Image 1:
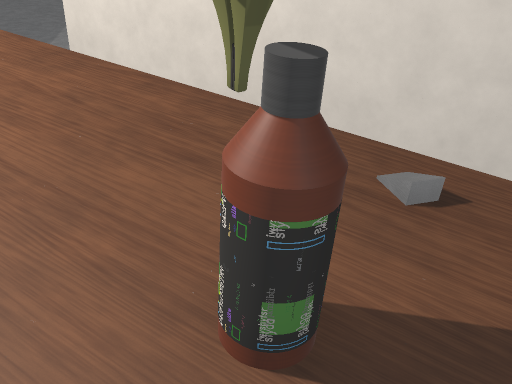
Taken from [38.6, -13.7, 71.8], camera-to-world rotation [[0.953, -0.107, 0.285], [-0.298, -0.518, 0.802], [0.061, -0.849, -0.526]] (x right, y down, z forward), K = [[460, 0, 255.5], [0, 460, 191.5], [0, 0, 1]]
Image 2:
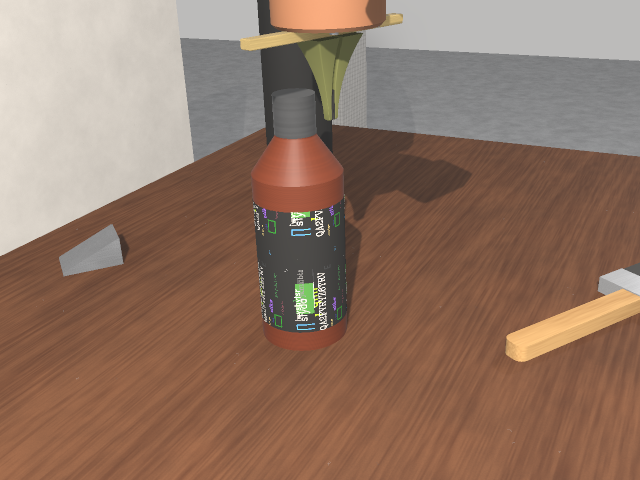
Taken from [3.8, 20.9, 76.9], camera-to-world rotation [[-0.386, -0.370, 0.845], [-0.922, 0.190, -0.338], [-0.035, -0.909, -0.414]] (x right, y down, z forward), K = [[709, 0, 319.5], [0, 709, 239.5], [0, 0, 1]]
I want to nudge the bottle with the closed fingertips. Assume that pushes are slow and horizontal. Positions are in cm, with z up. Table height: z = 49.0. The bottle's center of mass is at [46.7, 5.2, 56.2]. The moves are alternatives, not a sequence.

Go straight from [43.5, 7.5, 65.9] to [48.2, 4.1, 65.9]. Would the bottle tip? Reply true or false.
true

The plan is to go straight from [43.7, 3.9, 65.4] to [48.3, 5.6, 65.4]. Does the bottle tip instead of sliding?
Yes.
